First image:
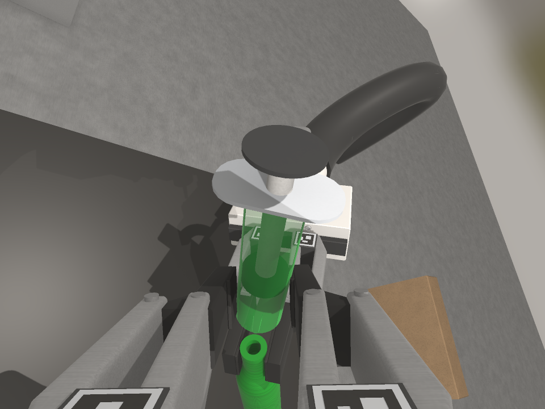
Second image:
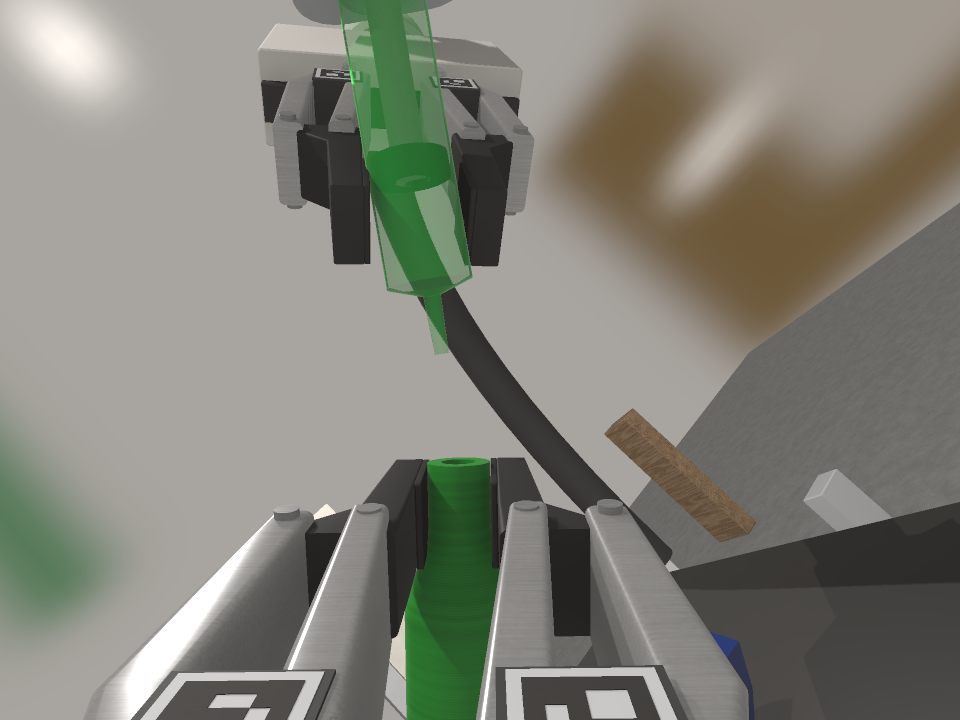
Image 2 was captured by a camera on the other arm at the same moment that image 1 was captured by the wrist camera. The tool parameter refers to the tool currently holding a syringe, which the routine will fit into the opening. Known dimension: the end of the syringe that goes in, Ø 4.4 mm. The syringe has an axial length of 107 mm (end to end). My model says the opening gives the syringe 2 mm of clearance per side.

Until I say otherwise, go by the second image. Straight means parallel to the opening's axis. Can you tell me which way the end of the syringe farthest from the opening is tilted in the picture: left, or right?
Left
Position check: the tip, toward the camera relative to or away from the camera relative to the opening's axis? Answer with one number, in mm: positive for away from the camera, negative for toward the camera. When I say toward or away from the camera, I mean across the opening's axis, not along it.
3.3
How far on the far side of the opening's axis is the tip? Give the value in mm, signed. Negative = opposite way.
3.3
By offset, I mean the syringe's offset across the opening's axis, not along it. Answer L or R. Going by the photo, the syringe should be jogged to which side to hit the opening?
R
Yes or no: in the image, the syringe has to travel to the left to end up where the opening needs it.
No
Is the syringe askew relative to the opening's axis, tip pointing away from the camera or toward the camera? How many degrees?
2 deg away
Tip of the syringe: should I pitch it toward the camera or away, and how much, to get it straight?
Toward, 2°
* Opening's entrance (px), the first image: (253, 347)
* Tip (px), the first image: (255, 330)
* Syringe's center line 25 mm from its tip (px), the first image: (260, 302)
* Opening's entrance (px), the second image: (458, 461)
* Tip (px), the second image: (441, 353)
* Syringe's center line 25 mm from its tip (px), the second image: (425, 254)
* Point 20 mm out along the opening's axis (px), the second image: (456, 379)
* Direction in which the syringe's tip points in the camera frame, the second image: [0.17, 0.99, 0.02]
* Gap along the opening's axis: 26.5 mm
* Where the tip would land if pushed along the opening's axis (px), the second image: (443, 460)
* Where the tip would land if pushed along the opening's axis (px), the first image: (258, 353)
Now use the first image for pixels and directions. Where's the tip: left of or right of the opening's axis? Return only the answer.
Right
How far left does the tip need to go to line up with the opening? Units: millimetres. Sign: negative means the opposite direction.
2.4
